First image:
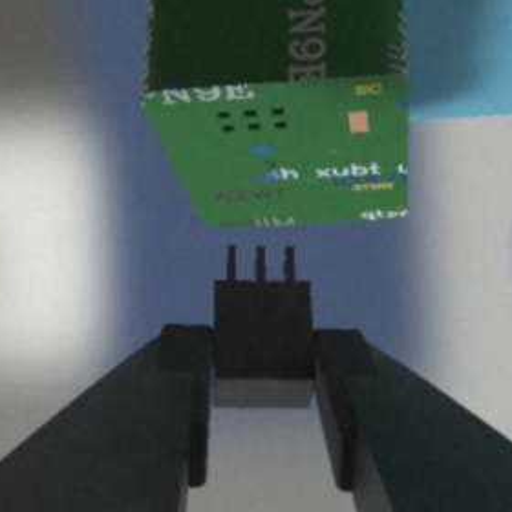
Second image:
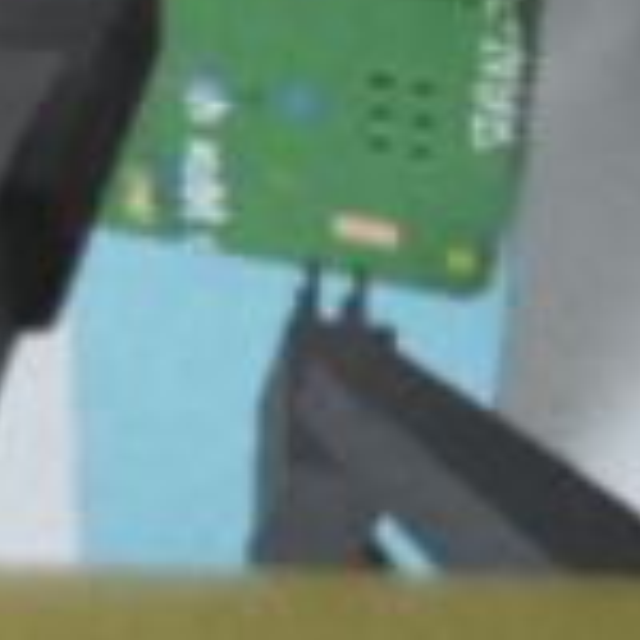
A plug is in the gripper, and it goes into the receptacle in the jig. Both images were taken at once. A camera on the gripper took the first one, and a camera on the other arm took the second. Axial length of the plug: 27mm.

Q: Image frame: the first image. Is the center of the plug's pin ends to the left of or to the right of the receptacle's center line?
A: Right

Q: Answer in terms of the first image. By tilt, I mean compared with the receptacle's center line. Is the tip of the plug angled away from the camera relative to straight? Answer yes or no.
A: yes

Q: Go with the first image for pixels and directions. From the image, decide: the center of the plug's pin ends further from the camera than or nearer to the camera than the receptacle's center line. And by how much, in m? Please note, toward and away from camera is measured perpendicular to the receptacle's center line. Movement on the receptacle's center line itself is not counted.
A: Further, 0.0027 m

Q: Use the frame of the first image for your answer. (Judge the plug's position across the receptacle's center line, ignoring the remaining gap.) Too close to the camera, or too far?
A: Too far.

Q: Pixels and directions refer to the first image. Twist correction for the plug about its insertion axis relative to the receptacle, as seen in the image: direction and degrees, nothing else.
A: counterclockwise 11°

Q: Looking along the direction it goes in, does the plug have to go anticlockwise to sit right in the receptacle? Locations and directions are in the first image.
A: Yes
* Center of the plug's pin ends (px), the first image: (259, 256)
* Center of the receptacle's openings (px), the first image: (252, 120)
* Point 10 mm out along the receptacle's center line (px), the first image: (251, 168)
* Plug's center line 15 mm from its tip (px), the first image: (261, 329)
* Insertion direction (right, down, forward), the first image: [0.03, -0.92, 0.39]
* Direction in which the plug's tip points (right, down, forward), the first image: [0.01, -0.80, 0.59]
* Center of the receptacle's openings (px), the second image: (402, 120)
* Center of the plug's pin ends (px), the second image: (325, 295)
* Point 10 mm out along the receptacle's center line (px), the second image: (384, 183)
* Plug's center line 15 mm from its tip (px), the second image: (324, 417)
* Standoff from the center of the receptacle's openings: 0.0261 m
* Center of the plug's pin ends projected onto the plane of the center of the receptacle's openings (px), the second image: (377, 123)
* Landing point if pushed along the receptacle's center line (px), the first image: (261, 127)
